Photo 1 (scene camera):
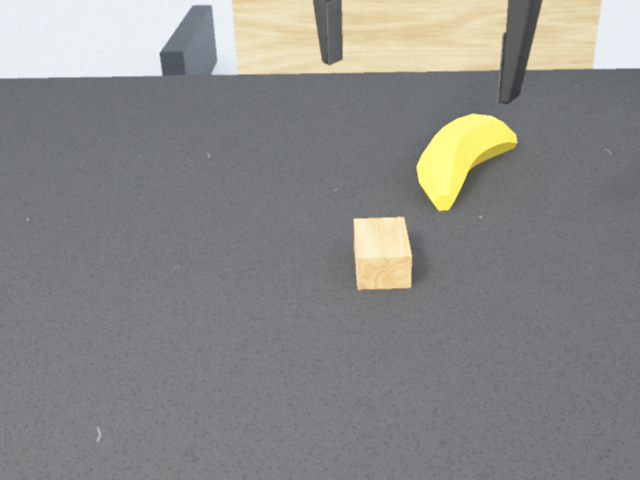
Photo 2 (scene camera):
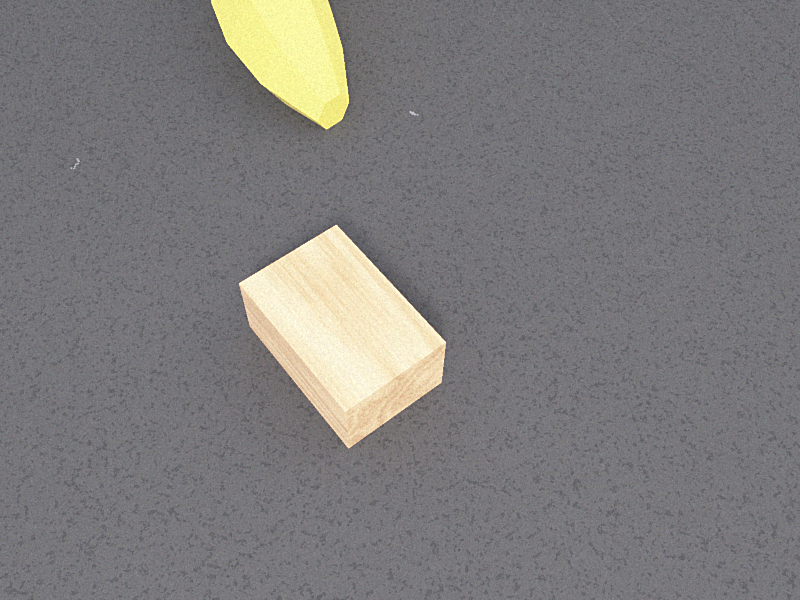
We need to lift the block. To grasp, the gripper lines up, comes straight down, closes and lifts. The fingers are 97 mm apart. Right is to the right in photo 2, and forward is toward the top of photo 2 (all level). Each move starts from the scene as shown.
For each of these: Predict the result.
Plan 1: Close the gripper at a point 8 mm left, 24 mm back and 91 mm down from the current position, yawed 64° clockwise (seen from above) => It's held firmly, and lifts cleanly.
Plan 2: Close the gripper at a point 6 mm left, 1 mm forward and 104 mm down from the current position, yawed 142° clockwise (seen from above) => A finger hits the table on the way in.
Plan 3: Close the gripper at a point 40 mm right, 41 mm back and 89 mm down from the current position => A finger hits the block on the way in.
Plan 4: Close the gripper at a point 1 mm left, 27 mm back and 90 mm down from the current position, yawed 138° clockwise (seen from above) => It's held firmly, and lifts cleanly.
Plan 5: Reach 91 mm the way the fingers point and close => A finger catches its edge, and pushes it aside.
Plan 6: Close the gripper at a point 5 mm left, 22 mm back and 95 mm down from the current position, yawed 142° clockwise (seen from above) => It's held firmly, and lifts cleanly.
